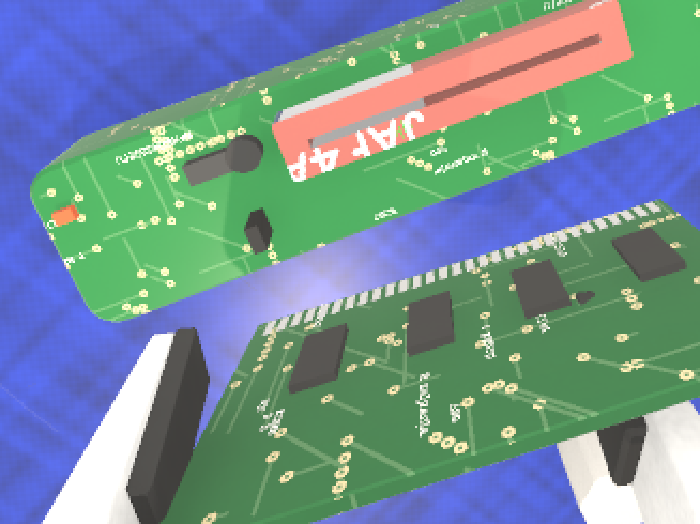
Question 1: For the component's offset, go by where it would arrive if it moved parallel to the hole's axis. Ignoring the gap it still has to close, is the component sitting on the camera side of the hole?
No
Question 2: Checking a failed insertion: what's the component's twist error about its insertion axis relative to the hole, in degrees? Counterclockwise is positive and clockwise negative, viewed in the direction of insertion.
-3°
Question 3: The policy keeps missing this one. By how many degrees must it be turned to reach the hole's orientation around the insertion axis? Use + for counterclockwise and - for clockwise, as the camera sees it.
3°
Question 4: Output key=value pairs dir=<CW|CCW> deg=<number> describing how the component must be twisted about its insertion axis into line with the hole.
dir=CCW deg=3
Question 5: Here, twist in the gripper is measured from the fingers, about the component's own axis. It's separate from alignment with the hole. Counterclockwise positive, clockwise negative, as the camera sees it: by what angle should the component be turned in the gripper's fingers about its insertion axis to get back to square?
-14°
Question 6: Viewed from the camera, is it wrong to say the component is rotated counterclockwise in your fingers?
No
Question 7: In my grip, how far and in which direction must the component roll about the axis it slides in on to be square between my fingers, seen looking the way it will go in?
14° clockwise
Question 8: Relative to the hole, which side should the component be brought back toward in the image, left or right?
Right
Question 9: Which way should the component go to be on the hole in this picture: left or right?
right
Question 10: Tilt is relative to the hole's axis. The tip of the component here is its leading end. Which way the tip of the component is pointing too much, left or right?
It points too much to the right.
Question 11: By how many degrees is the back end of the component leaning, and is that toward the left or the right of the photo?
2°, toward the left.
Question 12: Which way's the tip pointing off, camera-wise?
Away from the camera.
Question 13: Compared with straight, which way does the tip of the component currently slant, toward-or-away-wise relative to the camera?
Away from the camera
